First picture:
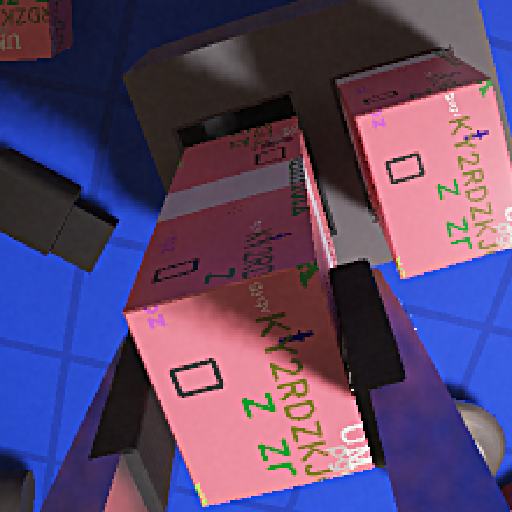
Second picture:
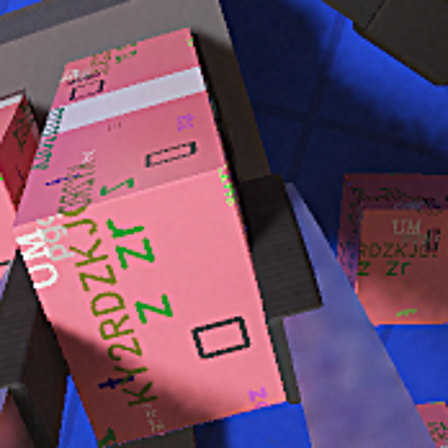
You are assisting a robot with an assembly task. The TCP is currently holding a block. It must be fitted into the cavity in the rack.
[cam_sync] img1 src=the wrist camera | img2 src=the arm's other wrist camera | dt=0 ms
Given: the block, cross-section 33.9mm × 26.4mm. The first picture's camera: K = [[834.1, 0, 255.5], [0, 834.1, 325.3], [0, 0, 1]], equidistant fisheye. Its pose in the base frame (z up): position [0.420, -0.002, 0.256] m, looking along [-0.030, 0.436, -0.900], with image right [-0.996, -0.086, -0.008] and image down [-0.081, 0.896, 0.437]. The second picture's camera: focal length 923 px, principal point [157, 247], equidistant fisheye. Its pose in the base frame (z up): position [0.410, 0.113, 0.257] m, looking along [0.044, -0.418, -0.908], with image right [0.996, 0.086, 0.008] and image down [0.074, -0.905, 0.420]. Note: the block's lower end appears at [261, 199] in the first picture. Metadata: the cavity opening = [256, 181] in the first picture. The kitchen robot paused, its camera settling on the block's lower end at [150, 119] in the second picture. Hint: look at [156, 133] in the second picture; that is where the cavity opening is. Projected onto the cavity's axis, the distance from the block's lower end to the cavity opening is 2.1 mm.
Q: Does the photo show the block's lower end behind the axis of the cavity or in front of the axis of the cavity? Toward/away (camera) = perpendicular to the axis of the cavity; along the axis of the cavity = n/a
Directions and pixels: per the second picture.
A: in front

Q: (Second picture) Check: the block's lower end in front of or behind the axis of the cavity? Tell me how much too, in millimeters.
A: 3.7 mm in front

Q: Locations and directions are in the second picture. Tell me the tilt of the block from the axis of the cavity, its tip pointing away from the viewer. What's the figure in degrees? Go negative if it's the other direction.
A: 1

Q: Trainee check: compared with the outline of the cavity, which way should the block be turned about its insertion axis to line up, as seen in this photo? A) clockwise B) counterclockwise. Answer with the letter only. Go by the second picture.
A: B

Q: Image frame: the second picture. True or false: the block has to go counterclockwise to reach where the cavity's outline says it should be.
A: True.

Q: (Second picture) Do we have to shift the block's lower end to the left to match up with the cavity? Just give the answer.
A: no

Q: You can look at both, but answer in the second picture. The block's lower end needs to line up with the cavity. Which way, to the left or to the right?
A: right
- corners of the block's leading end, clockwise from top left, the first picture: [185, 147], [296, 116], [334, 249], [229, 277]
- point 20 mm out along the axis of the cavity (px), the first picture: [255, 207]
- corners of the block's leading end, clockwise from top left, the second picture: [66, 63], [188, 27], [231, 174], [115, 207]
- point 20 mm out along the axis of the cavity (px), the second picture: [157, 164]
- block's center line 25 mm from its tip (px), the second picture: [152, 157]
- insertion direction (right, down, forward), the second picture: [-0.01, -0.42, 0.91]
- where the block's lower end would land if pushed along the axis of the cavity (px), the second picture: [150, 116]
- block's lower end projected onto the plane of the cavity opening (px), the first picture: [261, 196]

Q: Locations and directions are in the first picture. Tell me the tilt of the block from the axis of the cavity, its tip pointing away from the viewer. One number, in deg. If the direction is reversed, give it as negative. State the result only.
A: -1

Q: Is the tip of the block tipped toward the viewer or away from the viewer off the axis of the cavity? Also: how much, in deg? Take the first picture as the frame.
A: 1 degree toward
